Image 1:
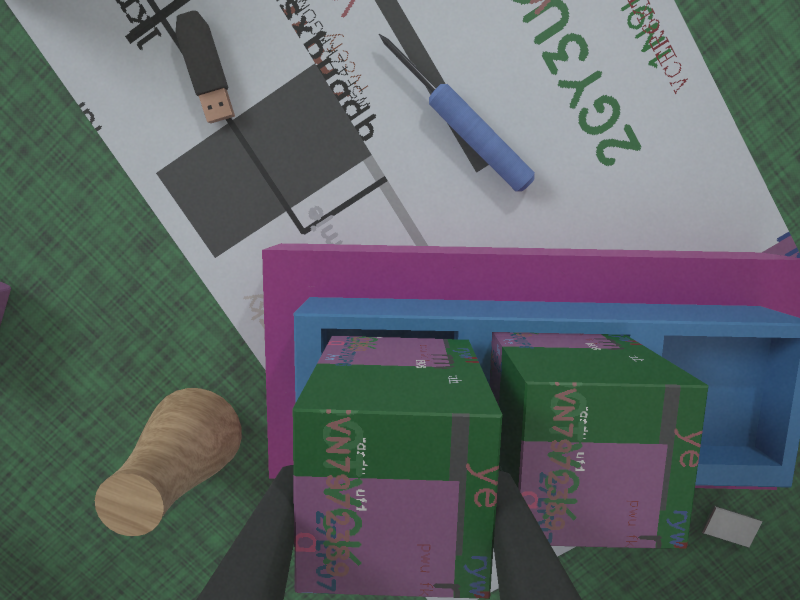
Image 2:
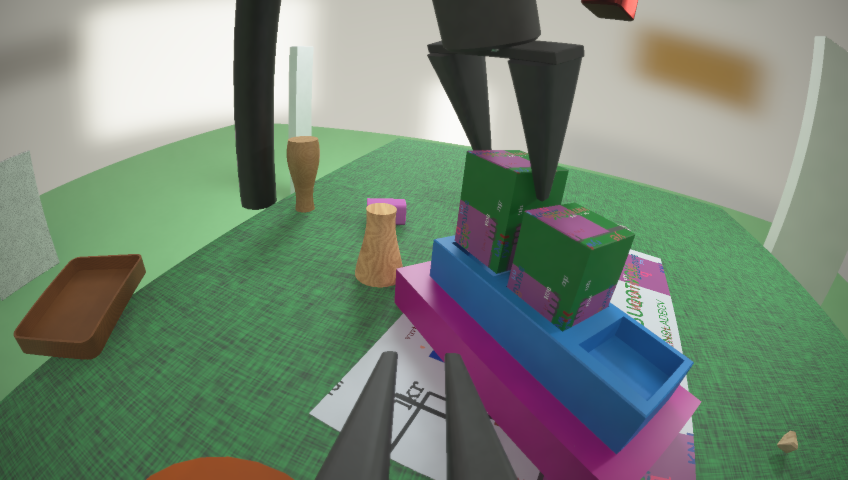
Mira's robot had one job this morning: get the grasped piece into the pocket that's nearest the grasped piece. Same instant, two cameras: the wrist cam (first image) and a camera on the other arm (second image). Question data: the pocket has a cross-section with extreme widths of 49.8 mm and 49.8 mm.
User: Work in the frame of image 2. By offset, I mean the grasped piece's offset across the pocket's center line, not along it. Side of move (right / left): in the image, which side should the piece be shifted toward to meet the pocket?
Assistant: Left
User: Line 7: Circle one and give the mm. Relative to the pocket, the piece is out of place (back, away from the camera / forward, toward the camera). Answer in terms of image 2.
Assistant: Forward, toward the camera, 3.5 mm
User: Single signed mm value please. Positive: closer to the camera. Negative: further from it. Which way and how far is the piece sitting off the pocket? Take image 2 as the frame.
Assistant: 3.5
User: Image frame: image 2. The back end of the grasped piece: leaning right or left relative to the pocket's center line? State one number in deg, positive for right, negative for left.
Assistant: 0
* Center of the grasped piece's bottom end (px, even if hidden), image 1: (398, 401)
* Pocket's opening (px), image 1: (388, 395)
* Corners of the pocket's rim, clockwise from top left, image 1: (321, 328), (458, 331), (453, 458), (322, 455)
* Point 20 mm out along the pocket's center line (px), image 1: (386, 416)
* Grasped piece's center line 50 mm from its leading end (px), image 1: (396, 470)
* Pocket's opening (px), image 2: (497, 251)
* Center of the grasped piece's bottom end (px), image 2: (500, 250)
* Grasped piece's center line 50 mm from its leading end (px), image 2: (513, 185)
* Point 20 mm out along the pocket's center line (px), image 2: (502, 227)
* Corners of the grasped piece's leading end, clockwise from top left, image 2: (455, 241), (503, 231), (545, 259), (496, 274)
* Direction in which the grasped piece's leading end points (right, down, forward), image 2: [-0.09, 0.88, 0.46]
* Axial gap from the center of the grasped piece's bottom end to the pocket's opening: 3.3 mm
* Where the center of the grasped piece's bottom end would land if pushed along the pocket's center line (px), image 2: (499, 254)
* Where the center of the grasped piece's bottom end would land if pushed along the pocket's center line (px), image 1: (398, 398)
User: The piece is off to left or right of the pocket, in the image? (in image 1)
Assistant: Right
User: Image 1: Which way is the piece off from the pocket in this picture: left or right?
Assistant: right
